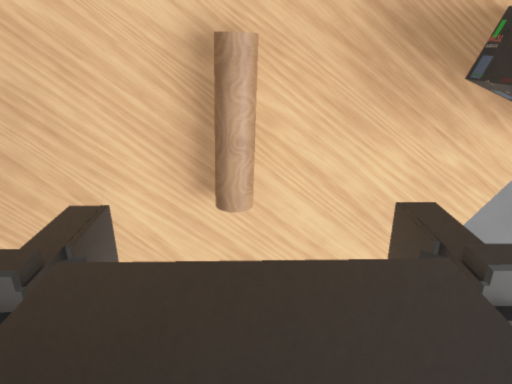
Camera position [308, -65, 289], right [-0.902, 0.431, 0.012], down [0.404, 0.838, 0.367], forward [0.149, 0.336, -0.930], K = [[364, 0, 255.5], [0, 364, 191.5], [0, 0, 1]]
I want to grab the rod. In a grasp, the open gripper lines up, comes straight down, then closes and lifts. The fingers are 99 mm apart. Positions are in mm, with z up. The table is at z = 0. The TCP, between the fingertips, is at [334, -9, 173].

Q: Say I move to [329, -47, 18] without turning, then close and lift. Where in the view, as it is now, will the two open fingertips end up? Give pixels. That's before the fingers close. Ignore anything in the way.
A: [166, 85] and [304, 84]

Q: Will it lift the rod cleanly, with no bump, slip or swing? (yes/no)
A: yes

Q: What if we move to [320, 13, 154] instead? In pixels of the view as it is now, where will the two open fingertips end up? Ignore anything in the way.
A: [188, 240] and [423, 238]

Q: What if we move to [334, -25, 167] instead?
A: [96, 191] and [371, 188]

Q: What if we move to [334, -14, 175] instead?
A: [104, 226] and [389, 222]

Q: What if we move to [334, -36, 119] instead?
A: [123, 134] and [333, 132]

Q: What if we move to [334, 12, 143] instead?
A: [164, 239] and [381, 236]

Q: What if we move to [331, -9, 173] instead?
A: [121, 230] and [398, 227]

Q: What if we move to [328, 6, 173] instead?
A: [151, 260] and [419, 257]

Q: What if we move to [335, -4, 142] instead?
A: [144, 209] and [368, 207]
